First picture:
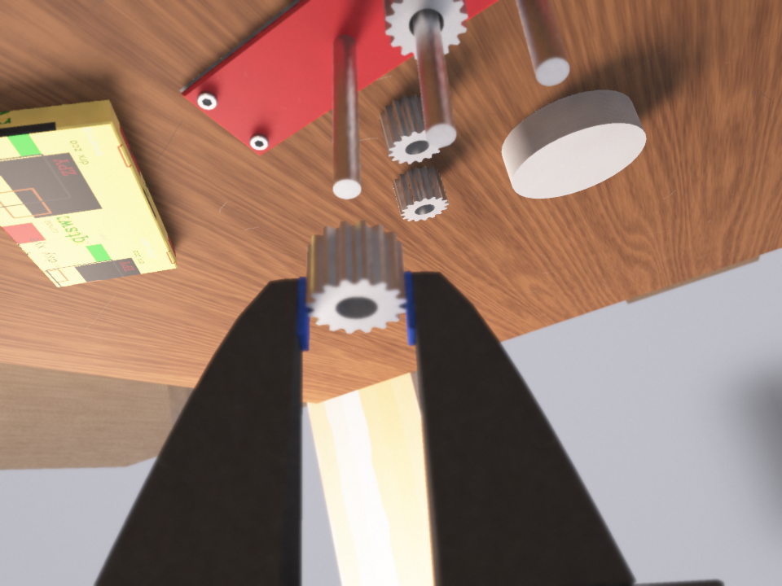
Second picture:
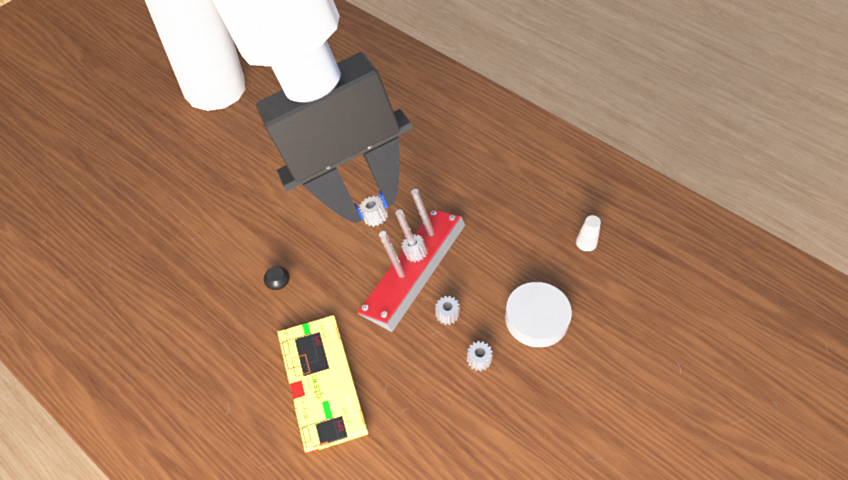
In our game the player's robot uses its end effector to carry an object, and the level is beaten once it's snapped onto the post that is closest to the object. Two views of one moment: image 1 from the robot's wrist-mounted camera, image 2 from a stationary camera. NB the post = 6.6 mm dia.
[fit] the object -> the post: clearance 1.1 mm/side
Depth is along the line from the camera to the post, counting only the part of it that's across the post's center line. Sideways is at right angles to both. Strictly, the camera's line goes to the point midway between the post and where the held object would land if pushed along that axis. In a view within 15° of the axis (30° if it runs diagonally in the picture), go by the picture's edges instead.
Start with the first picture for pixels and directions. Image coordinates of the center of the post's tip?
[347, 189]
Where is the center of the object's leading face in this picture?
[354, 250]
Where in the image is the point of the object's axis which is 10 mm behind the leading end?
[356, 288]
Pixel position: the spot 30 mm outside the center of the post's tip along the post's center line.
[348, 294]
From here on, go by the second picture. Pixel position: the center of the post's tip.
[382, 233]
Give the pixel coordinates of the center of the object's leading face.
[376, 217]
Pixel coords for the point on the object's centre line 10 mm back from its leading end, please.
[372, 208]
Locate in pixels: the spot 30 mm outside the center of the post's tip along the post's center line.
[370, 209]
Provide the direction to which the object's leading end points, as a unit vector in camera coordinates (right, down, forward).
[0.27, 0.65, 0.71]
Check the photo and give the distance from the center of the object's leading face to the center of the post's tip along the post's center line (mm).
19.0 mm
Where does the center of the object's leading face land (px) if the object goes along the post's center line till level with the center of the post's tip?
[383, 232]
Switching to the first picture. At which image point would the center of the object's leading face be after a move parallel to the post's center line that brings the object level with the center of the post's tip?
[353, 186]
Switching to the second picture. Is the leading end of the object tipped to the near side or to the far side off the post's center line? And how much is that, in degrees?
far side, 1 deg
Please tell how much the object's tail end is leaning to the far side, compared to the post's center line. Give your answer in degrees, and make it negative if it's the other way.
-1
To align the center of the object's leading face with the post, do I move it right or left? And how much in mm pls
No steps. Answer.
left, 1.5 mm
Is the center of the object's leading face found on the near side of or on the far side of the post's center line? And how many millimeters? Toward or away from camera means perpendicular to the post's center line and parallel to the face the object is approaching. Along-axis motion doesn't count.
far side, 0.9 mm
